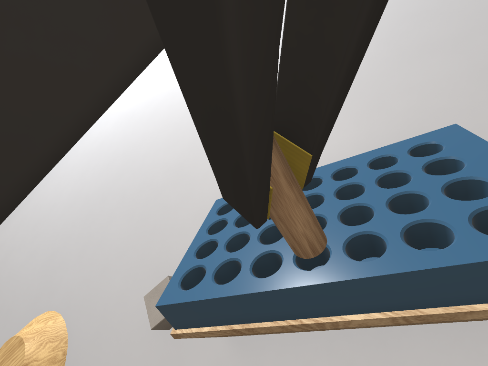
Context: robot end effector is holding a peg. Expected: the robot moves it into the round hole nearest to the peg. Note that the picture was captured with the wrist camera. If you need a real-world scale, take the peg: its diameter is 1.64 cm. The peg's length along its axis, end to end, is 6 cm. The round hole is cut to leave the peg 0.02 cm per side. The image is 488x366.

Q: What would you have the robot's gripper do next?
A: Tilt the peg's tail end 4 deg right and 11 deg away from the camera, pivoting on its tip. Shift the peg 1 mm left and 2 mm away from the camera. Then push it straight in.
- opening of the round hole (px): (311, 255)
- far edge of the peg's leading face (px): (302, 230)
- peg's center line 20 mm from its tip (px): (292, 214)
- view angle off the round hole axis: 49 deg
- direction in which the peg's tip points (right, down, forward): [0.48, 0.71, 0.52]
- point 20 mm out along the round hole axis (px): (296, 222)
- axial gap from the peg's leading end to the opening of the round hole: 9 mm
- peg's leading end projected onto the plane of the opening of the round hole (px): (315, 256)
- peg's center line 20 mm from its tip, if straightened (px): (293, 208)
